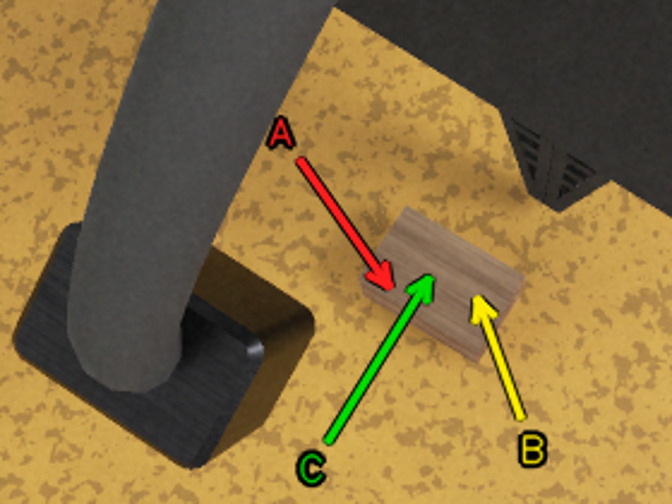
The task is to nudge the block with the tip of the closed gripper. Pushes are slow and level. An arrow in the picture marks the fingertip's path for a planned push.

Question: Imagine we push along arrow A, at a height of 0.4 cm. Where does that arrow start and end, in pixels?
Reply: From [300, 160] to [388, 285]

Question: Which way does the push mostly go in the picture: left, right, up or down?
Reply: down

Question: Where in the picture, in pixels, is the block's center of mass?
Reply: [442, 285]

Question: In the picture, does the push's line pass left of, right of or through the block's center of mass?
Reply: Left of it

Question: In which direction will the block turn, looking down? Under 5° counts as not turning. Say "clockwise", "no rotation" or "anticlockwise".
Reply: anticlockwise
